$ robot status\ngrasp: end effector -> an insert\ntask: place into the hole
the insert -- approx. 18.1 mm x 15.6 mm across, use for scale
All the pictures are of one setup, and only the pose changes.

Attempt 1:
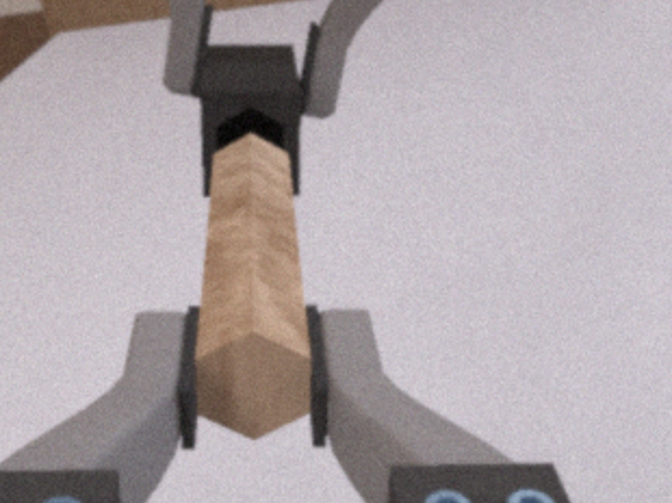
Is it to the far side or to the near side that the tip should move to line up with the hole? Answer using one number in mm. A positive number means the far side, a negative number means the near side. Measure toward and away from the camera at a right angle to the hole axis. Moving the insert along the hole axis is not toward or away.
0.0
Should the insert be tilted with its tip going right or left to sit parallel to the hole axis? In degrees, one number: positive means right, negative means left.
0.0

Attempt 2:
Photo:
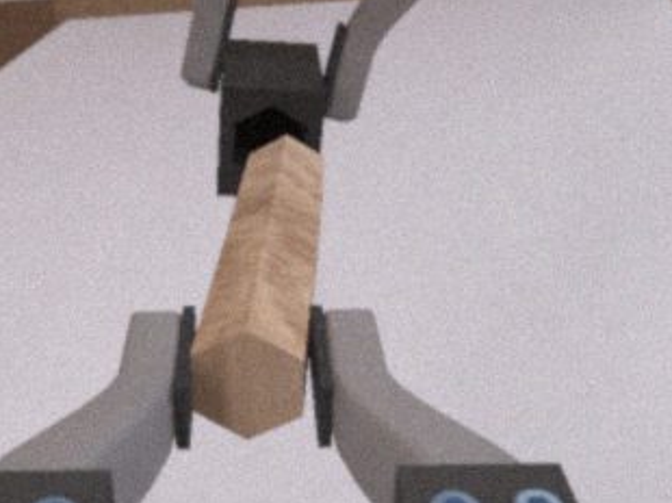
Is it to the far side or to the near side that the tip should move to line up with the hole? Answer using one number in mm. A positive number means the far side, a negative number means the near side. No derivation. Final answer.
-3.6
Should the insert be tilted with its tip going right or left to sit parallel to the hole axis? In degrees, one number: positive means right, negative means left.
-4.8
